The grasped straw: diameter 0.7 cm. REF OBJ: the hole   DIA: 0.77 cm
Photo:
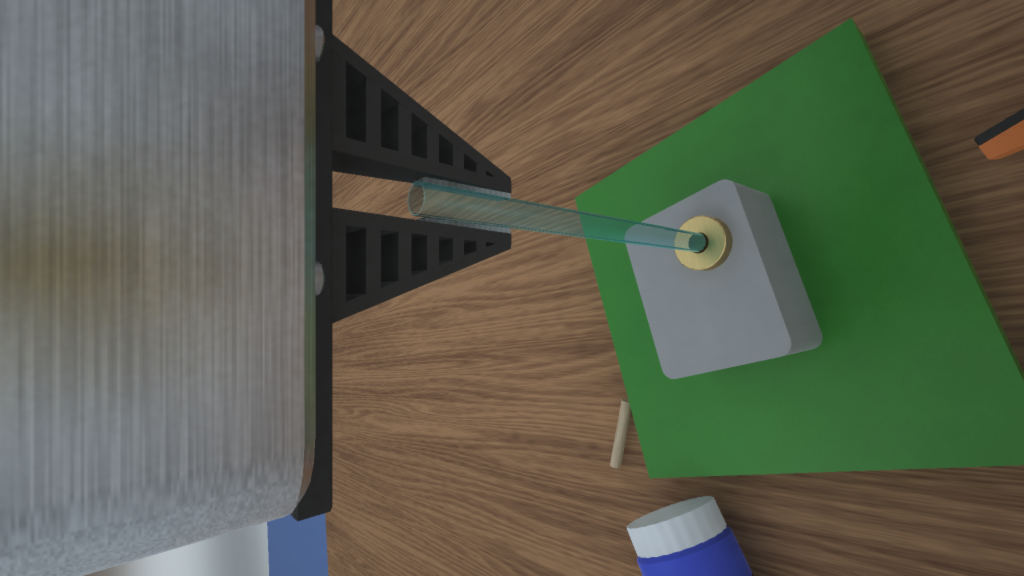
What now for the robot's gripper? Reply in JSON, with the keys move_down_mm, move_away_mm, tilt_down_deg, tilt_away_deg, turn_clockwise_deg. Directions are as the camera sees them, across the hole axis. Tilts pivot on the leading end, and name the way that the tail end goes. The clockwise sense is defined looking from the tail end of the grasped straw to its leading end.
{"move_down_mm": 0.1, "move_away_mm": 0.0, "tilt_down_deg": 0, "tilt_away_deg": 0, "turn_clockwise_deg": 0}

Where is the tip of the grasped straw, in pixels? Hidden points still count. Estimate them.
(696, 242)

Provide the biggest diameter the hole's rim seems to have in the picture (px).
22 px

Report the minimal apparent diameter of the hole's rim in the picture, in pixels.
20 px

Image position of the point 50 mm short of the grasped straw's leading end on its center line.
(612, 229)

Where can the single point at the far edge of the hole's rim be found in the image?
(688, 241)

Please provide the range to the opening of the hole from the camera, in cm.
18.2 cm

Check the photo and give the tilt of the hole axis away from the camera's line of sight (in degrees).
28°

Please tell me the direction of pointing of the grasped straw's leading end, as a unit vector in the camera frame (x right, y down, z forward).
[0.75, 0.00, 0.66]

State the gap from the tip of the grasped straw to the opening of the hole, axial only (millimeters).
1.5 mm

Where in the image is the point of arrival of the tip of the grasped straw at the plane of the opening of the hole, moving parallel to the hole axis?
(698, 242)

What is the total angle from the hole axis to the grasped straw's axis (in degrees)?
0°
